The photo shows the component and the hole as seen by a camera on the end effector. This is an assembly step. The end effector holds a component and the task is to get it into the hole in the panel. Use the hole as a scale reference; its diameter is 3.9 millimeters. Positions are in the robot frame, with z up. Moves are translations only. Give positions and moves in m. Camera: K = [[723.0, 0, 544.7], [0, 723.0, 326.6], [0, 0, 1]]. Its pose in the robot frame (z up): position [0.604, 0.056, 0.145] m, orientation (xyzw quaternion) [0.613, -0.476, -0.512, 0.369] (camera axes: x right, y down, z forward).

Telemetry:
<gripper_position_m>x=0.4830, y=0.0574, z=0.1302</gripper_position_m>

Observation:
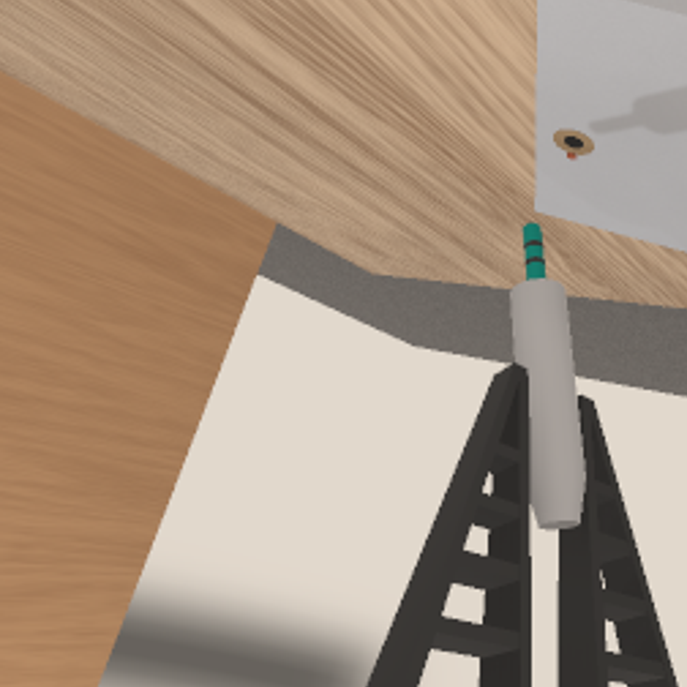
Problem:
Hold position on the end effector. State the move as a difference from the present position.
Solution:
x=0.0000, y=0.0000, z=0.0000
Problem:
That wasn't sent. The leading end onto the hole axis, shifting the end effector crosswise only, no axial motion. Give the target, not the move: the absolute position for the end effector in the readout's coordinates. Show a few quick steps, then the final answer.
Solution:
Now at x=0.4830, y=0.0574, z=0.1302
Move by x=0.0016, y=-0.0029, z=-0.0001
x: 0.4830 + 0.0016 = 0.4846
y: 0.0574 - 0.0029 = 0.0545
z: 0.1302 - 0.0001 = 0.1301
=> x=0.4846, y=0.0545, z=0.1301
